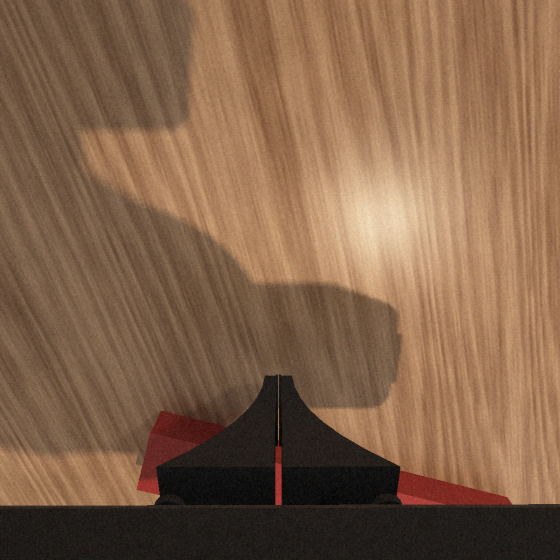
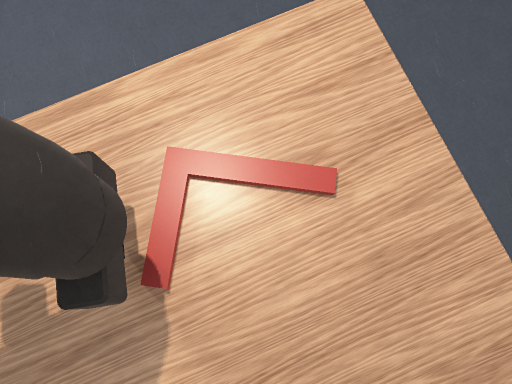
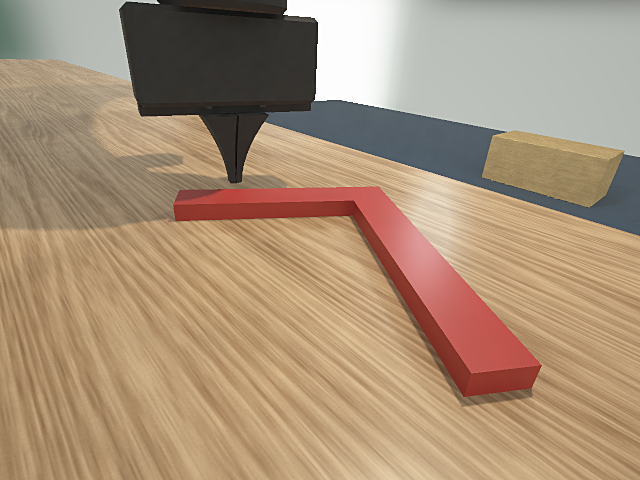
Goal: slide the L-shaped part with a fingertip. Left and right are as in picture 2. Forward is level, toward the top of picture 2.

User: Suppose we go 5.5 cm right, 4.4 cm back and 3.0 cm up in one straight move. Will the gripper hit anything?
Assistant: No
